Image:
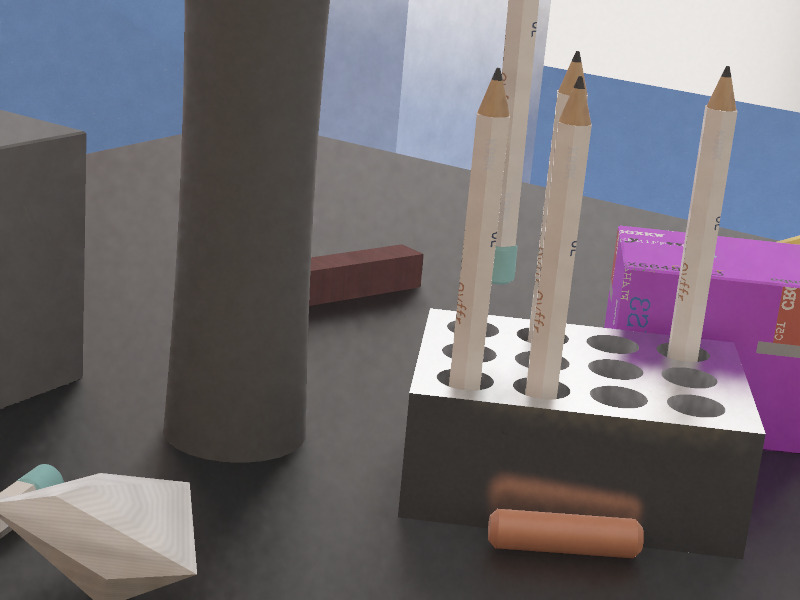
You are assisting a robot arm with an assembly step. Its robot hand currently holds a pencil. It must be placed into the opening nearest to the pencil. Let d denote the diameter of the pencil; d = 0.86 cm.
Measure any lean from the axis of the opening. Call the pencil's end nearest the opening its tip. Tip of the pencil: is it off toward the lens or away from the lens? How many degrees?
Away from the lens, 2°

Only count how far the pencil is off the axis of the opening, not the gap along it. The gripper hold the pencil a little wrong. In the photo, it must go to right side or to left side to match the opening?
Left side
